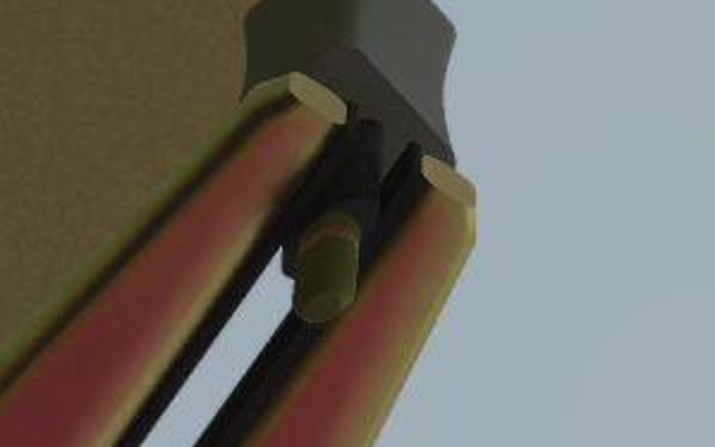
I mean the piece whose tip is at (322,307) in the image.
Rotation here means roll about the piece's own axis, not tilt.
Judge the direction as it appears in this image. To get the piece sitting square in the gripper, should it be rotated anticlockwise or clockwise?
anticlockwise

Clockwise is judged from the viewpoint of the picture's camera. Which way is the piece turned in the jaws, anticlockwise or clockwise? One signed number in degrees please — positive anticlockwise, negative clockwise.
-16

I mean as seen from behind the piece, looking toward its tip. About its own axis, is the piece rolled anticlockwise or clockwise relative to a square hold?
anticlockwise
